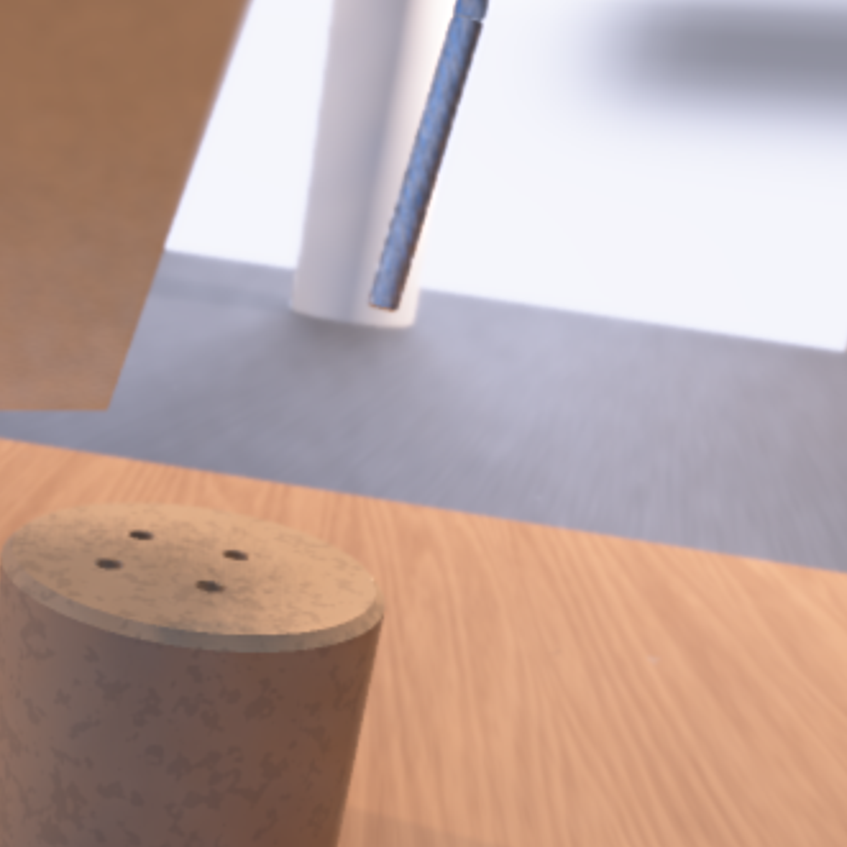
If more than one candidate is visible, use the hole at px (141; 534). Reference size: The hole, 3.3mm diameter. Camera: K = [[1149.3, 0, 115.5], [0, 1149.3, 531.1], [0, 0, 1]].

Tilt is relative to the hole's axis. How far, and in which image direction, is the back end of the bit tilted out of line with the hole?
6° to the right
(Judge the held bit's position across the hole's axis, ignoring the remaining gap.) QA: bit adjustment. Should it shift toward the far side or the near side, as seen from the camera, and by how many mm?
Far side, 24.8 mm
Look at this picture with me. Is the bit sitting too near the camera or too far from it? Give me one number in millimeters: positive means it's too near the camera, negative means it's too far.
+24.8 mm
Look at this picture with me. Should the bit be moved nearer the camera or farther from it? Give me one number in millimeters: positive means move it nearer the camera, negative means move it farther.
-24.8 mm
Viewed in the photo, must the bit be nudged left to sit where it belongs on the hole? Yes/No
Yes
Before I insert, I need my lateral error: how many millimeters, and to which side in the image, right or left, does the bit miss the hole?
21.8 mm, right
